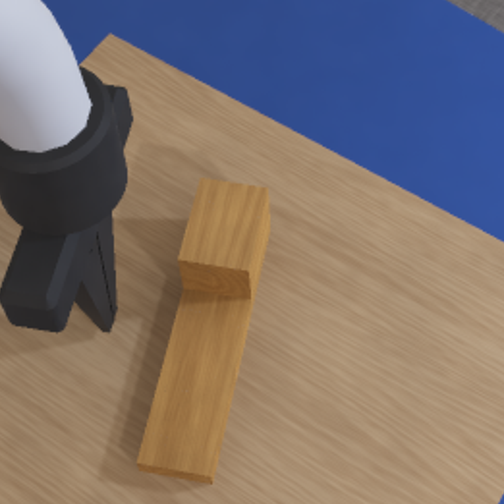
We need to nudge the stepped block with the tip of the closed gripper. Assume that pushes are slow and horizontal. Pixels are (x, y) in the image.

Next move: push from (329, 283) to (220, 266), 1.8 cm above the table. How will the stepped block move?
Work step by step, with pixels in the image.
In the image, it goes mostly left.
The center of mass is at (216, 289).
The push's line passes above the center of mass.
Pushing left, above the center of mass, turns it counterclockwise.
Answer: It slides, and turns counterclockwise by about 10° (seen from above).
